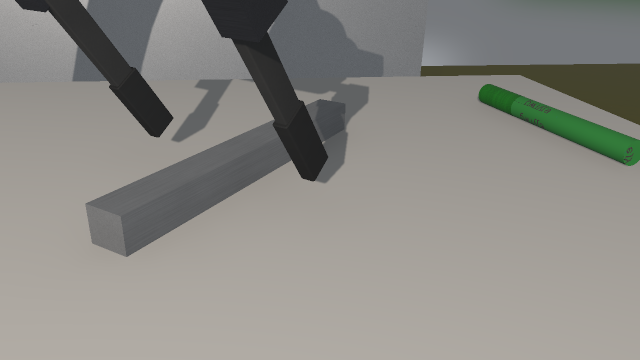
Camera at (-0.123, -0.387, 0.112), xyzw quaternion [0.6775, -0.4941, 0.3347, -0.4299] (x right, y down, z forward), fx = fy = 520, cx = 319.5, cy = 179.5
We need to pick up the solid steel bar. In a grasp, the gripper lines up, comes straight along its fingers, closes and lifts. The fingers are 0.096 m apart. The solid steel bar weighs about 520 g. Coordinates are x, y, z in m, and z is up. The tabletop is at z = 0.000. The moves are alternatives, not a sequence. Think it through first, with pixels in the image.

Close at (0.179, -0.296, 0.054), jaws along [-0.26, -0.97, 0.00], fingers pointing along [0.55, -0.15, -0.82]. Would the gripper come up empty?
Open fingertips: (253, 44) and (390, 64)
Their height above the table: 0.054 m
Way in: clear.
Between the pads: nothing. They close 0.040 m short of it.
Answer: Yes.

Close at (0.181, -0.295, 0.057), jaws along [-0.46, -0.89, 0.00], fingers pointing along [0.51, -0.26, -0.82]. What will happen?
Open fingertips: (264, 38) and (379, 61)
Their height above the table: 0.057 m
Way in: clear.
Between the pads: nothing. They close 0.043 m short of it.
Answer: The fingers miss it, and close on air.

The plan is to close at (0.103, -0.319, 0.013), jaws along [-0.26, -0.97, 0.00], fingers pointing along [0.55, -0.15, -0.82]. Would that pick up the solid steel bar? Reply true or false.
Open fingertips: (238, 147) and (404, 191)
Their height above the table: 0.013 m
Way in: a finger hits the solid steel bar at (218, 144).
Answer: false

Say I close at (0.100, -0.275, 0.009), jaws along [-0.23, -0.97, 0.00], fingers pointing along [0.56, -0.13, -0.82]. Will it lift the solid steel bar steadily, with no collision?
Open fingertips: (161, 148) and (310, 188)
Their height above the table: 0.009 m
Way in: clear.
The fingers overlap it by 0.016 m from their tips.
Width at the pads: 0.019 m
Once gripped, the pads press on it head-on.
Weight: about 520 g
Center of mass: (249, 156)
The pads can hold that.
Answer: Yes
